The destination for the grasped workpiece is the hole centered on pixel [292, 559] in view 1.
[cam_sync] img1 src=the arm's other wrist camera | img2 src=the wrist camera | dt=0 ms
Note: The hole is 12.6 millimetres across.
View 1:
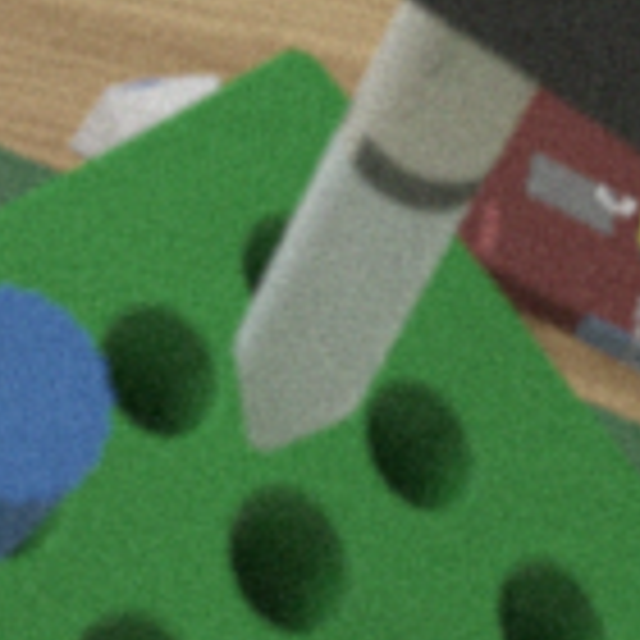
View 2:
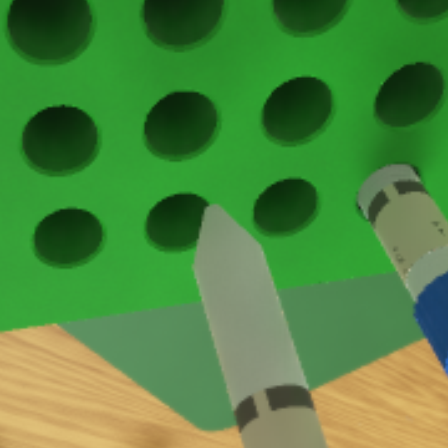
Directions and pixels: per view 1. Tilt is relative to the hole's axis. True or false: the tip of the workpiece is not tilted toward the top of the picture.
True
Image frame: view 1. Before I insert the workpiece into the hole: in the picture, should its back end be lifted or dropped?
Dropped
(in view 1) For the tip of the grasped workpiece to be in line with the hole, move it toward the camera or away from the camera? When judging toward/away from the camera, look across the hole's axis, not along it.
Away
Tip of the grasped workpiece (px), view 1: (262, 435)
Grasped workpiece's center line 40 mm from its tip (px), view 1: (420, 134)
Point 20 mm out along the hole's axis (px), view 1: (401, 472)
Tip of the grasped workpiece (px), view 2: (212, 210)
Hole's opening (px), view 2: (182, 126)
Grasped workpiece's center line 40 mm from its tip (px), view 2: (276, 417)
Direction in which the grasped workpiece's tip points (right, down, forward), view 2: [-0.22, -0.86, 0.46]
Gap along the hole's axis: 11 mm
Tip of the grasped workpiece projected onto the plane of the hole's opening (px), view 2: (196, 172)
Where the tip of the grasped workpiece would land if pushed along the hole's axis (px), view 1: (209, 483)
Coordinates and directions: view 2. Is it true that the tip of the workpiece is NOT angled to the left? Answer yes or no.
yes
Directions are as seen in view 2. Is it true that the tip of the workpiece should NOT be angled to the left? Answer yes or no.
no
